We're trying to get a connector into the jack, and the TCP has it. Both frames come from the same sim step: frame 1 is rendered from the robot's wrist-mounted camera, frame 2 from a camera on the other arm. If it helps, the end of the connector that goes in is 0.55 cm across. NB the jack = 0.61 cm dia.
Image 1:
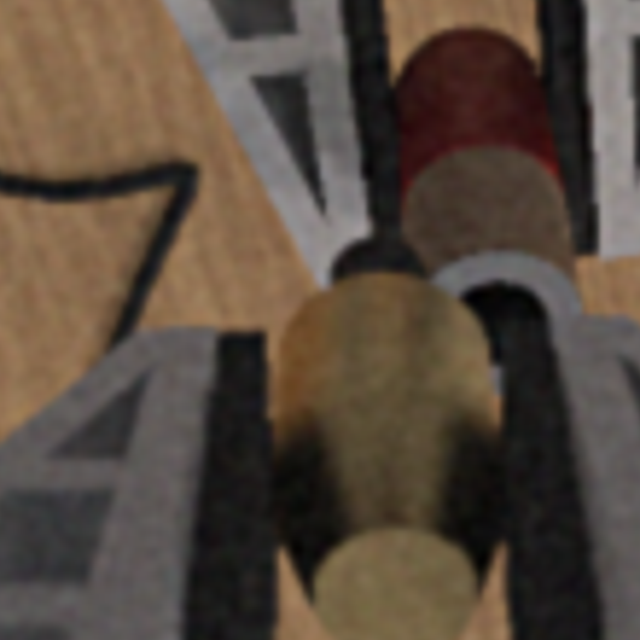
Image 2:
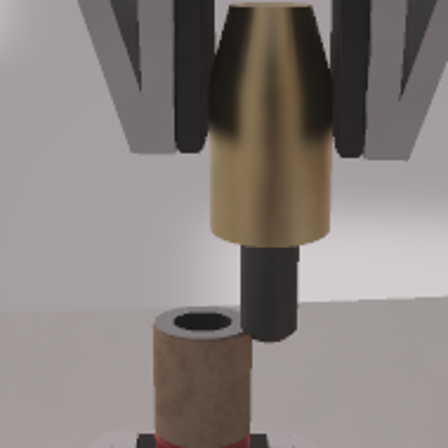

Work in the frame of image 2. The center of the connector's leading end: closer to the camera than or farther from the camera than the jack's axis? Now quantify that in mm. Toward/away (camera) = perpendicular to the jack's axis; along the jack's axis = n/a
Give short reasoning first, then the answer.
Image 2: tip at [268, 334], jack at [202, 321]
Image 1: tip at [376, 272], jack at [497, 324]
Let g be the gap along the axis, d the offset away from image 2's camera, and s the offset to the right in image 2
s ≈ 6.7 mm
In image 2 it looks -1.2 mm out along the axis: 0.94 g + 0.33 d - 0.01 s = -1.2
In image 1 it looks -3.8 mm out along the axis: 0.56 g + 0.83 d - 0.05 s = -3.8
Solving: g = 0.3 mm, d = -4.4 mm
Answer: Closer, 4.4 mm

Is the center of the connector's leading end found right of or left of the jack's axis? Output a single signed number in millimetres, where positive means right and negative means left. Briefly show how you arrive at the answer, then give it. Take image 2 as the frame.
Tip at [268, 334], jack at [202, 321]
Gap along the axis ≈ 0.3 mm
Pushed straight in, it lands at [268, 337]
Its miss has a component of 66.5 px right
Scale that way ≈ 9.95 px/mm
Offset = 66.5 / 9.95 = 6.7 mm
Answer: 6.7

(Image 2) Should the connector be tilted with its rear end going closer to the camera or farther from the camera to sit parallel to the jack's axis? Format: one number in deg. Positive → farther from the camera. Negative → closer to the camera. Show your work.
If it were straight, the connector would be seen about 70° from end-on
It's seen about 65° from end-on
Its rear end leans 70 - 65 = 5° closer to the camera, so its tip points farther from the camera
Answer: 5
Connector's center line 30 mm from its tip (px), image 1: [394, 575]
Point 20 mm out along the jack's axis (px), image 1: [523, 542]
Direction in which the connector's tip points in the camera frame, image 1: [-0.03, -0.33, 0.95]
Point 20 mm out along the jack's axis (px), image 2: [202, 127]
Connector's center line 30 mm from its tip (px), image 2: [270, 23]
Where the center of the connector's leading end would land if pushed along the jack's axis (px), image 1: [376, 269]

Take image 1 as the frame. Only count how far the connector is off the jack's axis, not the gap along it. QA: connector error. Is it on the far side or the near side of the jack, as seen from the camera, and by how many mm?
Near side, 4.4 mm
